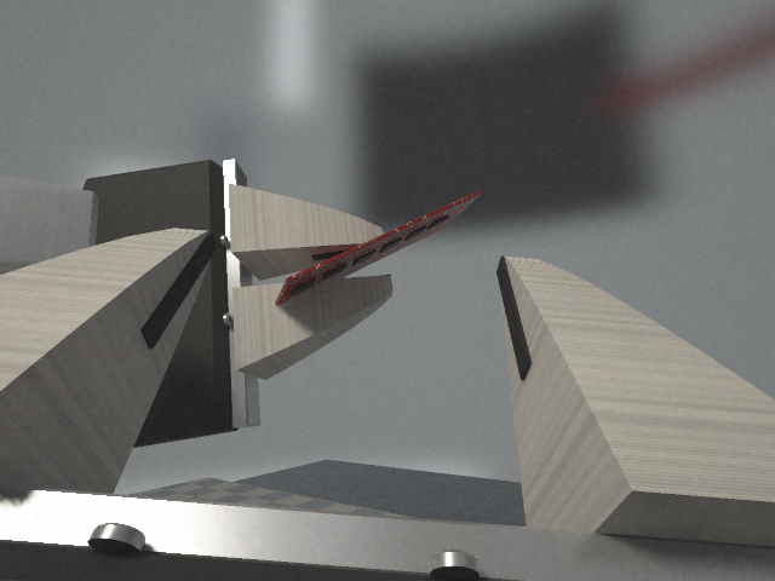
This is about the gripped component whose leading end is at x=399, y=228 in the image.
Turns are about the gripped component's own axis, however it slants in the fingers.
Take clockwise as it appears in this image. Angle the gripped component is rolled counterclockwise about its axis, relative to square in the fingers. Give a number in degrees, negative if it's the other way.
25
